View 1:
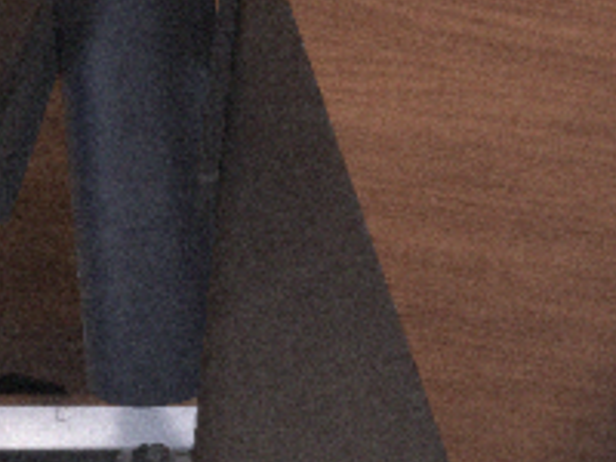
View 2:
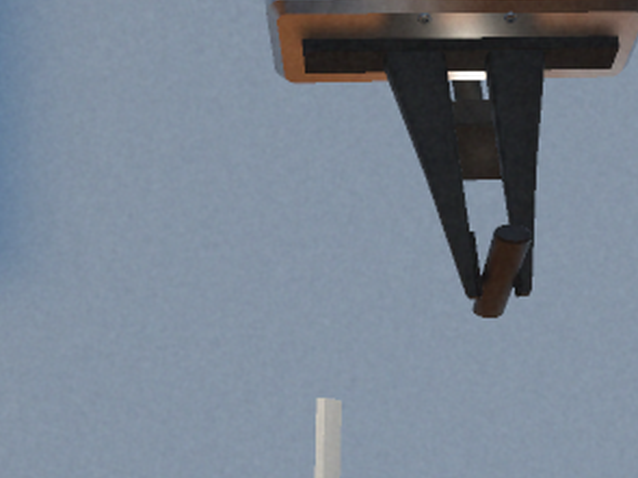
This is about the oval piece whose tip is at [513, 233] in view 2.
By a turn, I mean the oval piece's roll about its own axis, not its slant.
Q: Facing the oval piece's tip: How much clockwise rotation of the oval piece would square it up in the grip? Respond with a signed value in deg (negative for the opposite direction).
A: -7

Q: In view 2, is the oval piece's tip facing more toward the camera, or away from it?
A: Toward

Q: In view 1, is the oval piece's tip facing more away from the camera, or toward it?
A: Away
